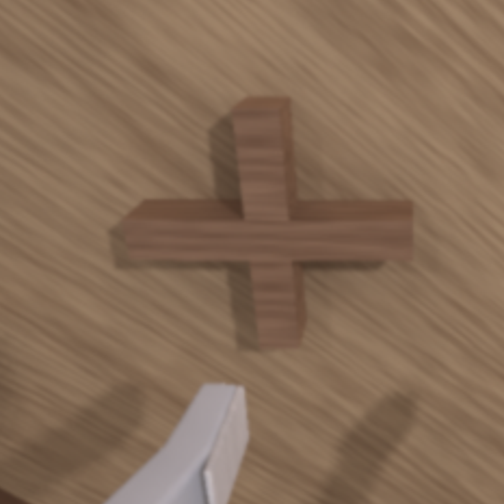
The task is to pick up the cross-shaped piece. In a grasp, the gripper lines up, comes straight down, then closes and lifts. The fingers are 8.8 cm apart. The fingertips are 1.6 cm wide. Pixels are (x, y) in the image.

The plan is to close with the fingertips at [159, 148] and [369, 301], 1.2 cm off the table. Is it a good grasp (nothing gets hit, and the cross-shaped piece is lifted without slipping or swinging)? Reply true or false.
true
